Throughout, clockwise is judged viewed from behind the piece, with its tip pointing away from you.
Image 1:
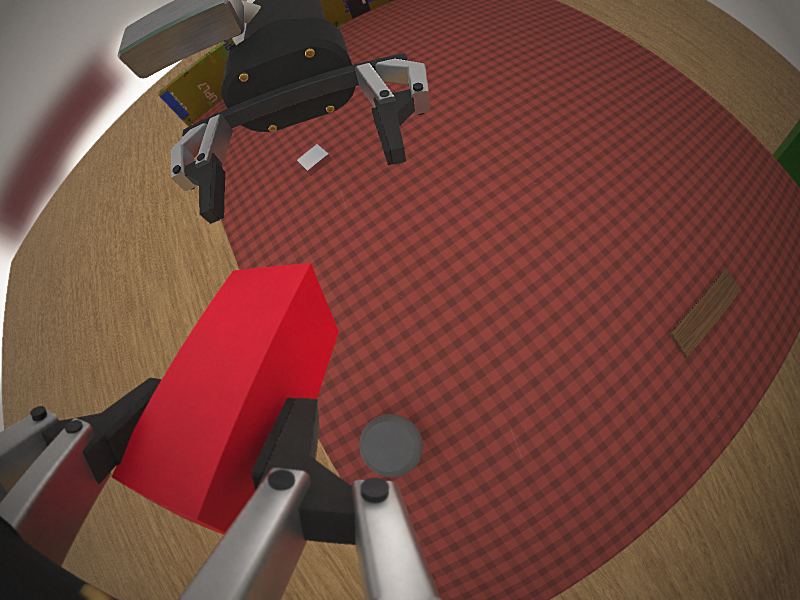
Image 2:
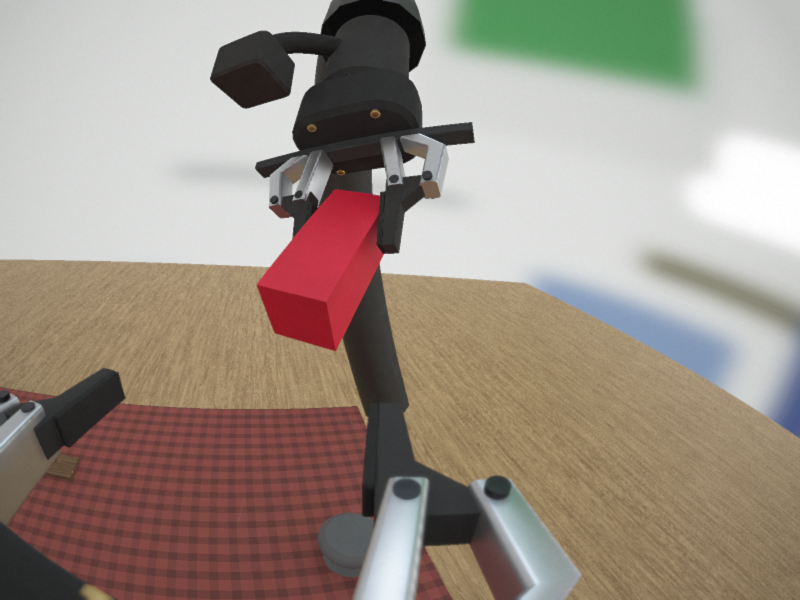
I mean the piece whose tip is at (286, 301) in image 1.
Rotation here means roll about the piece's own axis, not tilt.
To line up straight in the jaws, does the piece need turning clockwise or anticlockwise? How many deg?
13.4° clockwise

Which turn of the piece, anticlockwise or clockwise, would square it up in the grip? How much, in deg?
13.4° clockwise

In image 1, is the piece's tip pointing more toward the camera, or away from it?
Away
